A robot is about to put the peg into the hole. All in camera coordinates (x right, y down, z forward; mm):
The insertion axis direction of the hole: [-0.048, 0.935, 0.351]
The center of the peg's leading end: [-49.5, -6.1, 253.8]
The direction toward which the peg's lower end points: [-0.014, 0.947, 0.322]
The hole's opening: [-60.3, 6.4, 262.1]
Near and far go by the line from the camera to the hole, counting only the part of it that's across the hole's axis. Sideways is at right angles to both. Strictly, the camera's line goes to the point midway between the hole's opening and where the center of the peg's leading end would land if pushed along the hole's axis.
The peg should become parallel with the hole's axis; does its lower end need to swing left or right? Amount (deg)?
left, 2 degrees

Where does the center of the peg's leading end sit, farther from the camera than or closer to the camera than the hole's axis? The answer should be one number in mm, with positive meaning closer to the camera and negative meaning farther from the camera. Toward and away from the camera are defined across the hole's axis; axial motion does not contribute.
5.4

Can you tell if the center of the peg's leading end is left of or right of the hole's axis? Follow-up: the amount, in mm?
right, 9.2 mm
